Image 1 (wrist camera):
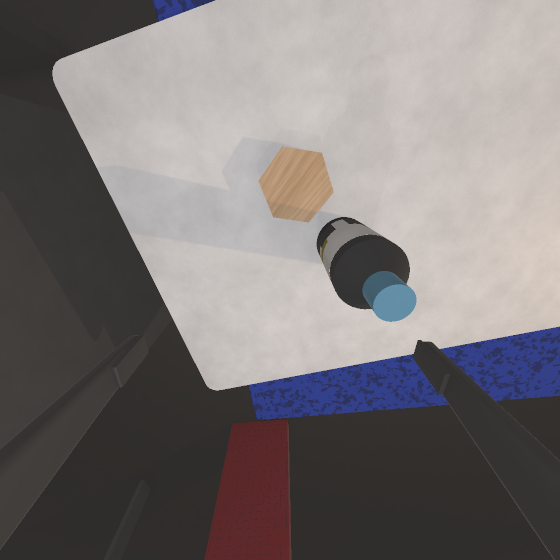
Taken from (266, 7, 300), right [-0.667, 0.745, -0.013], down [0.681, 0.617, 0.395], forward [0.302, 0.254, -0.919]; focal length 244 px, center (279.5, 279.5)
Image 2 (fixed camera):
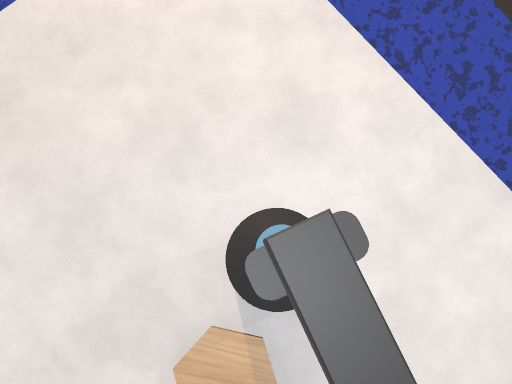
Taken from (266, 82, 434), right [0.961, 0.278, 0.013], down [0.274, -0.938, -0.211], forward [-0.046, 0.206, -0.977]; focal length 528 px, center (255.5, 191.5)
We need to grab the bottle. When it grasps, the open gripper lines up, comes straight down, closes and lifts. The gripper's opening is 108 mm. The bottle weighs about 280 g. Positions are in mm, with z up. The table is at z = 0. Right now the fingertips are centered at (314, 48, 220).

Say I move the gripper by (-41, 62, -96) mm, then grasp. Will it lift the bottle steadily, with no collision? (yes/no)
yes

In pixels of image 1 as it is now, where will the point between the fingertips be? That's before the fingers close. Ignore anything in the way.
(376, 278)
